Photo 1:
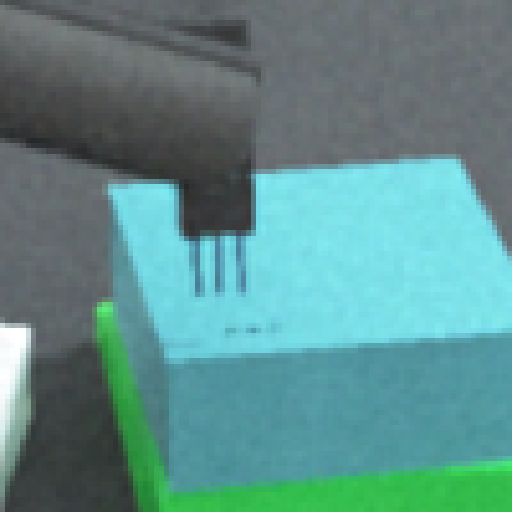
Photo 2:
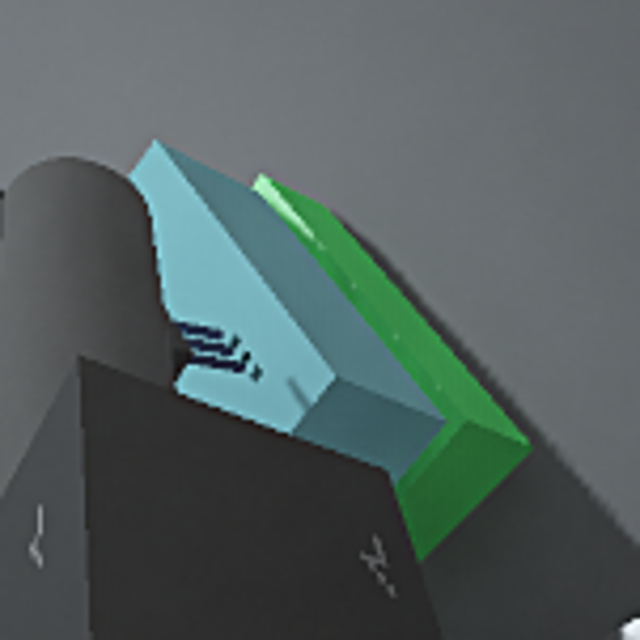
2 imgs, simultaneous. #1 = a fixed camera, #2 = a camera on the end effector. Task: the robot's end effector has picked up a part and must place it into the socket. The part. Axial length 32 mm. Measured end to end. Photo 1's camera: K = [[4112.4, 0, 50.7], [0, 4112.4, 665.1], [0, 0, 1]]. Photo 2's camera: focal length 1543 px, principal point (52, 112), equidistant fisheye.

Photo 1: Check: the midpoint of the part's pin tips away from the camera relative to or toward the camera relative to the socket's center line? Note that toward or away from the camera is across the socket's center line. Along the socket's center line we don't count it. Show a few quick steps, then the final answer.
Photo 1: tip at (219, 294), socket at (252, 329)
Photo 2: tip at (232, 351), socket at (245, 357)
Let g be the gap along the axis, d the offset away from photo 1's camera, and s the offset to the right in photo 1
s ≈ -3.7 mm
In photo 1 it looks 4.1 mm out along the axis: 0.9 g + 0.44 d = 4.1
In photo 2 it looks -0.1 mm across the axis (down is positive): 0.85 d - 0.53 s = -0.1
Solving: g = 5.7 mm, d = -2.4 mm
=> toward
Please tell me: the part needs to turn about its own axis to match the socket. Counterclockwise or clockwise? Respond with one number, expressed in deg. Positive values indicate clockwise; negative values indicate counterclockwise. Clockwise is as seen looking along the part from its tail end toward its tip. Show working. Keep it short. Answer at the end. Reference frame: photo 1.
Across its tip, its midline runs from (194, 296) to (245, 292)
Matched to the socket, that would run from (194, 296) to (244, 292)
So it's rolled about 0°
=> 0
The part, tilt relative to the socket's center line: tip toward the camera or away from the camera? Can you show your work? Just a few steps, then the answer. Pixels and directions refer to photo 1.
Tip at (219, 294)
30 mm back along its center line: (208, 37)
If it were straight, that would be at (215, 50)
The difference has a component of 17.7 px away from the camera
At about 3.36 px/mm, that's 17.7 / 3.36 = 5.3 mm
Its tail end leans asin(5.3 / 30) = 10° that way, so its tip points toward the camera
=> toward
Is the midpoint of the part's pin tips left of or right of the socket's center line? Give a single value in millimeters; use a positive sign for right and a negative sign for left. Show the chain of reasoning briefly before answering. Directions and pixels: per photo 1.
Tip at (219, 294), socket at (252, 329)
Gap along the axis ≈ 5.7 mm
Pushed straight in, it lands at (220, 339)
Its miss has a component of 31.9 px left
Scale that way ≈ 8.61 px/mm
Offset = 31.9 / 8.61 = 3.7 mm
=> -3.7
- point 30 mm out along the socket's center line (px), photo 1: (249, 89)
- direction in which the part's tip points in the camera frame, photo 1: [0.06, 0.94, 0.35]
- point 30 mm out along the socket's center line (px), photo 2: (3, 258)
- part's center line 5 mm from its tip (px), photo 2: (188, 343)
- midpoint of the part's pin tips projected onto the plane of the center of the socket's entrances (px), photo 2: (273, 368)
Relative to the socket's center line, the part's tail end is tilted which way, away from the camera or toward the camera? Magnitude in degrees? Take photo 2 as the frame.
away, 4 degrees
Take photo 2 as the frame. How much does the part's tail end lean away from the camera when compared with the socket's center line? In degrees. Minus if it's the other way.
+4
